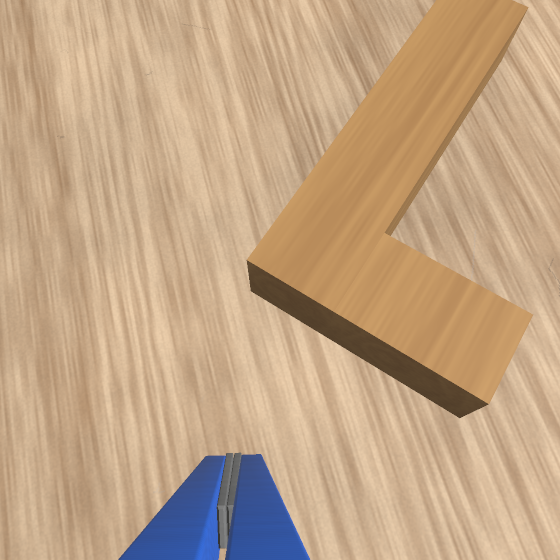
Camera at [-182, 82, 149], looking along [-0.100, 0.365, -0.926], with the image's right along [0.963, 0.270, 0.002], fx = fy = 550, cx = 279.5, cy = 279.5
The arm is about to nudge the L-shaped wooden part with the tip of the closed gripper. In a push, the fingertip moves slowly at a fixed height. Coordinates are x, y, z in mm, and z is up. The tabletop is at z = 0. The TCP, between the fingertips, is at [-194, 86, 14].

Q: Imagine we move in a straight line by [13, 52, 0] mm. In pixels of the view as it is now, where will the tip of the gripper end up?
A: [341, 285]

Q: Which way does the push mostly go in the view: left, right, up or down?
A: up

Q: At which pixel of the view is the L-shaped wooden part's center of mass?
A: [401, 185]

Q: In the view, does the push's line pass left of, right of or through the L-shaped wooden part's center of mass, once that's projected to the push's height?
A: Through it

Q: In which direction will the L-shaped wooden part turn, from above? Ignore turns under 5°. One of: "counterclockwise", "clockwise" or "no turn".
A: no turn
